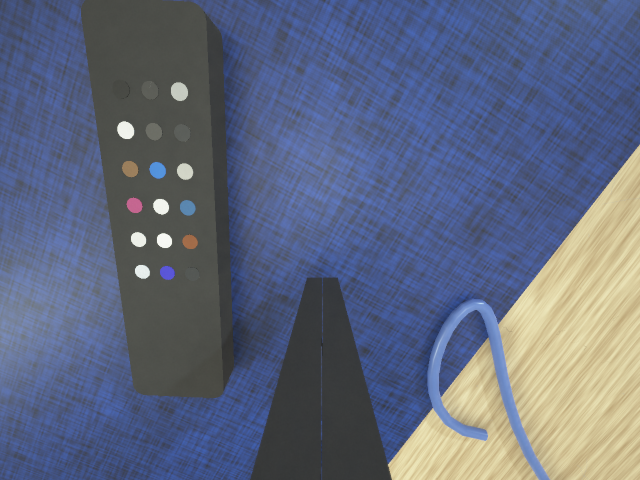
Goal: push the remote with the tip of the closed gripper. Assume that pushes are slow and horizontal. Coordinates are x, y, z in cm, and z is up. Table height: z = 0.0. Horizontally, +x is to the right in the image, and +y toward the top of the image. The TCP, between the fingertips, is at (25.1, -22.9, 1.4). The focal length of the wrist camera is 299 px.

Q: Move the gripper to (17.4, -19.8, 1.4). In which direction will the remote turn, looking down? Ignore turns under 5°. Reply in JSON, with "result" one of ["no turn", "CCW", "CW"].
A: {"result": "no turn"}

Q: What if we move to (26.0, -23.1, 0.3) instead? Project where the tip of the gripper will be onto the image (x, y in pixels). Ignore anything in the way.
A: (340, 278)
